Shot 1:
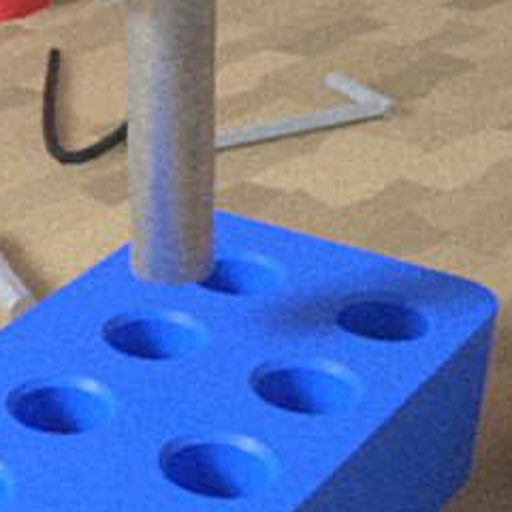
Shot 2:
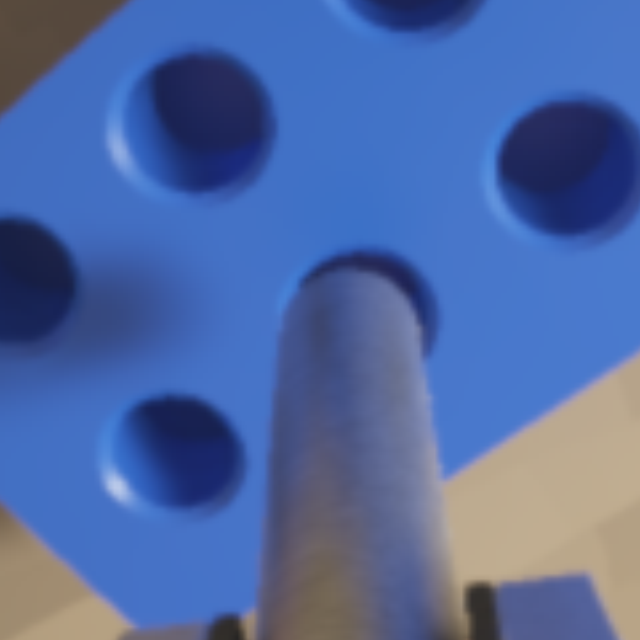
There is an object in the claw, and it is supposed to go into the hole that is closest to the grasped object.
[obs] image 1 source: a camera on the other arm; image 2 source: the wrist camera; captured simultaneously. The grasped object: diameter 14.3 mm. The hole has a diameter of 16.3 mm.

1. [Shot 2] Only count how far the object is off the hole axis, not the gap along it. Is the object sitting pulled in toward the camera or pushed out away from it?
Pulled in toward the camera, 5.1 mm.

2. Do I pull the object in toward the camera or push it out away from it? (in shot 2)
Push it out away from the camera, 5.1 mm.

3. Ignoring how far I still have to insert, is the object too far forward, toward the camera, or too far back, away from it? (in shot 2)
It's too far forward.

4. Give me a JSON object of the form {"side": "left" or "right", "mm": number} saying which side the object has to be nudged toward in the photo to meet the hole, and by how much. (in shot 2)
{"side": "right", "mm": 1.0}

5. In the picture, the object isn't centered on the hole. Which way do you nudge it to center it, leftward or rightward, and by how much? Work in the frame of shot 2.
Rightward, 1.0 mm

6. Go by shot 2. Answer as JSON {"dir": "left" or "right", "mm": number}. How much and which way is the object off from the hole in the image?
{"dir": "left", "mm": 1.0}

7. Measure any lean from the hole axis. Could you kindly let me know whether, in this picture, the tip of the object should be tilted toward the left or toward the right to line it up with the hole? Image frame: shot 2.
The tip should be tilted toward the right.

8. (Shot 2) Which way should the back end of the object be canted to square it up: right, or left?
It should be canted left.
